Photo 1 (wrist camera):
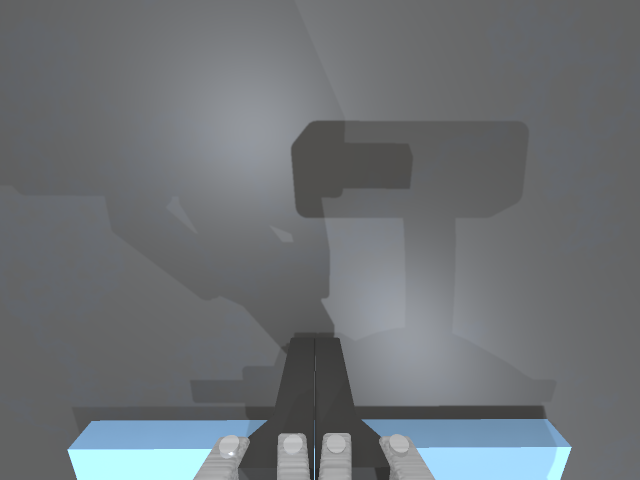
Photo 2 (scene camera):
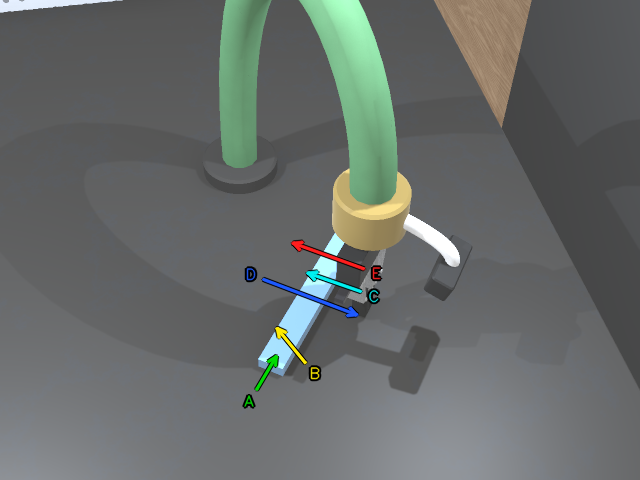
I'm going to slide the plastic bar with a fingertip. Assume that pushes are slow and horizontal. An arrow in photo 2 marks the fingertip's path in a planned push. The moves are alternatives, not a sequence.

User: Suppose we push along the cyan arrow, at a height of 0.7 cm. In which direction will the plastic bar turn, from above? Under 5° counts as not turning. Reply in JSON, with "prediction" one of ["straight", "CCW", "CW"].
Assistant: {"prediction": "CCW"}

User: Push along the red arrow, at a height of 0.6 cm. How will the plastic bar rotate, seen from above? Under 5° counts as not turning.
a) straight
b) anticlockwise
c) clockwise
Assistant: b
